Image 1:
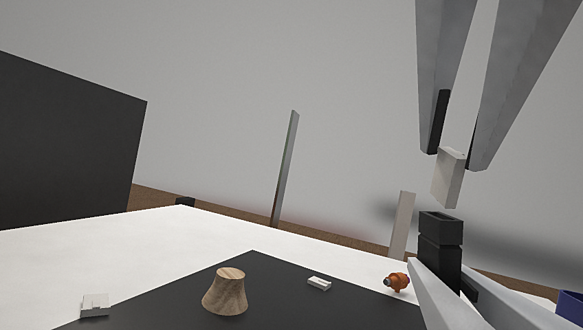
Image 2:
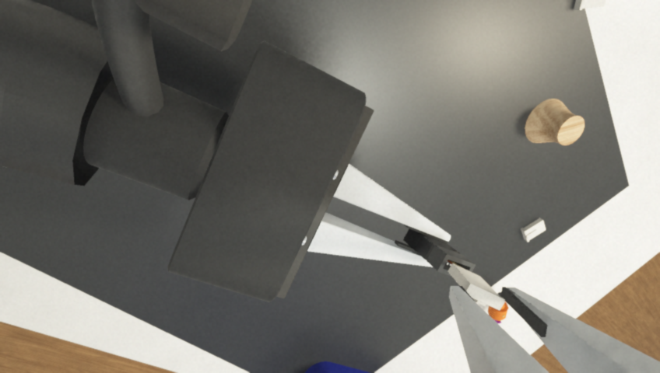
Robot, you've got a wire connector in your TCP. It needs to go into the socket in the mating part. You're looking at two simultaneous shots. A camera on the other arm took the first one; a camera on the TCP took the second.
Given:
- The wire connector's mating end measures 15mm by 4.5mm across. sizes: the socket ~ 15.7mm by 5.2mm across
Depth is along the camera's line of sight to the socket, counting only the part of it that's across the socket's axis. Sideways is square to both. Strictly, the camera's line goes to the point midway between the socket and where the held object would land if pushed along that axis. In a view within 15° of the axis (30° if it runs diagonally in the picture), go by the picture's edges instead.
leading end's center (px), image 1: [441, 200]
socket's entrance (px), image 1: [439, 215]
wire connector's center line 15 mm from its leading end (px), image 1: [449, 167]
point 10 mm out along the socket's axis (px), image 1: [440, 192]
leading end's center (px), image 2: [463, 273]
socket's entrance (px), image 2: [457, 268]
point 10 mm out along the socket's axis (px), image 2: [470, 279]
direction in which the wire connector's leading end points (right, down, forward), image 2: [-0.01, -0.18, 0.98]
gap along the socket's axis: 7 mm
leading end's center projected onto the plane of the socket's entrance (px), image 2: [454, 266]
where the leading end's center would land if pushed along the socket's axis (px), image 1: [441, 216]
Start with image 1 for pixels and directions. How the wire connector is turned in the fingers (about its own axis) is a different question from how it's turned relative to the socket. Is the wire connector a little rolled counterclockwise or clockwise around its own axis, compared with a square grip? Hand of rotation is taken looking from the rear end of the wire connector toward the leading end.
clockwise
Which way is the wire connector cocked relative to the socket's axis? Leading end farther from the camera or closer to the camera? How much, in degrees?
16° farther
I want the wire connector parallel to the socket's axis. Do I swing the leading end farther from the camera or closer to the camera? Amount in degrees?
16° closer
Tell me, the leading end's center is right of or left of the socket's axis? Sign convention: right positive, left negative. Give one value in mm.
1
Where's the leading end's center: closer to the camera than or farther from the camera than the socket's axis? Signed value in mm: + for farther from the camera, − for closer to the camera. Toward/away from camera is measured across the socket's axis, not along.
-2
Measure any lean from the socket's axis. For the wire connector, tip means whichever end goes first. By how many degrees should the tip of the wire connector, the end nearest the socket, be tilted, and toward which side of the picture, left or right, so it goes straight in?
9° to the right
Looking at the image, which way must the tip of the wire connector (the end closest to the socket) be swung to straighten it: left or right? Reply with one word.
right
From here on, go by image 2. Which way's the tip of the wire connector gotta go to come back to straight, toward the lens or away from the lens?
Toward
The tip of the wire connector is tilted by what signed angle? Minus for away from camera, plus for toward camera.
-18°
